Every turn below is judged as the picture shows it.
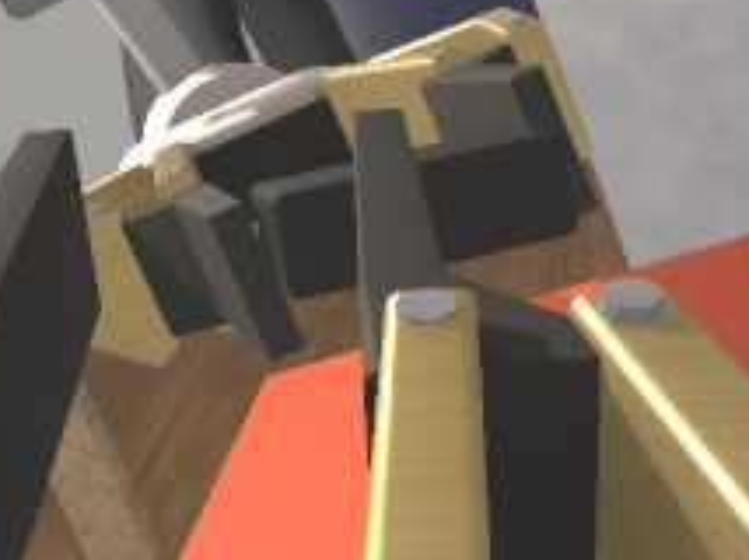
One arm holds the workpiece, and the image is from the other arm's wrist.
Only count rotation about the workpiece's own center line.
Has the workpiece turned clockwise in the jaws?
yes
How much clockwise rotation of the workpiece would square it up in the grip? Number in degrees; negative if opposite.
-12
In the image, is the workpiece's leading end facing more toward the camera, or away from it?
toward
